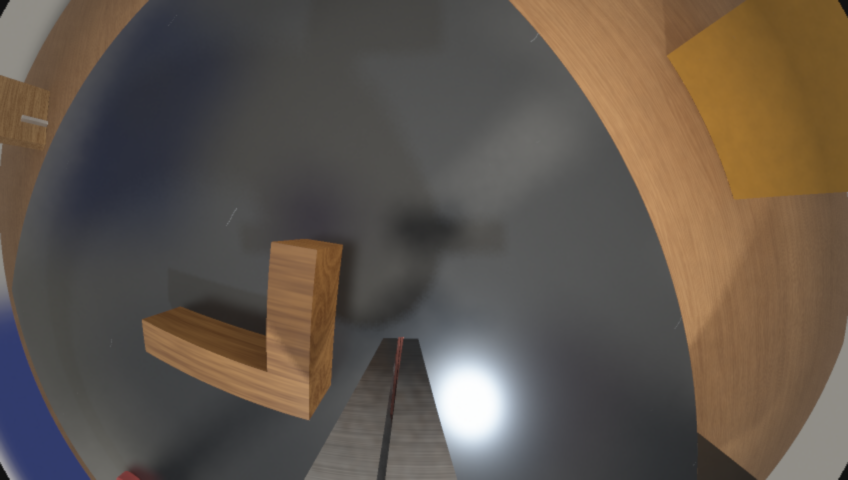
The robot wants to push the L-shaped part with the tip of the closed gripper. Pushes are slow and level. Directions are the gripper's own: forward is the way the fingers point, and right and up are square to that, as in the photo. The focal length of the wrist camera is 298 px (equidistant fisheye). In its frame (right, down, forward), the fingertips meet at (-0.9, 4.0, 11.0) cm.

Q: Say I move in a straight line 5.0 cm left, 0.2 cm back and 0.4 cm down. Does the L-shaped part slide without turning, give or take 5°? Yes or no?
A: Yes
